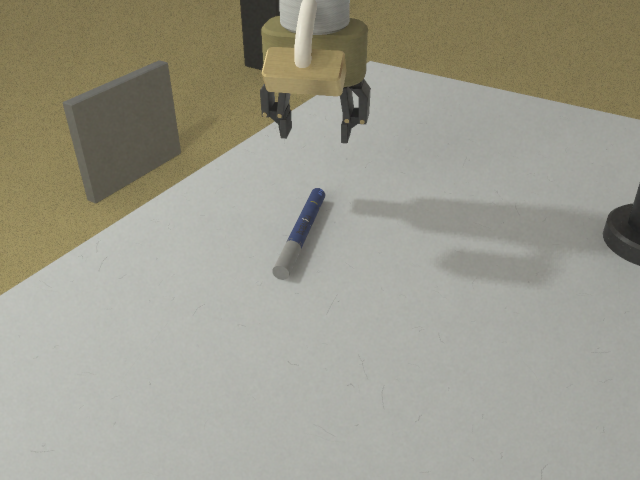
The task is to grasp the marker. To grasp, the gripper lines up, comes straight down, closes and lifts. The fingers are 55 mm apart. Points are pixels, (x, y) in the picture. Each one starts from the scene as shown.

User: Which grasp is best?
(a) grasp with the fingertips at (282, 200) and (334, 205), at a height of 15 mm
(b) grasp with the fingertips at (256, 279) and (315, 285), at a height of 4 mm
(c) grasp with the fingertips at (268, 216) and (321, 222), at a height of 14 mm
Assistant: (b)
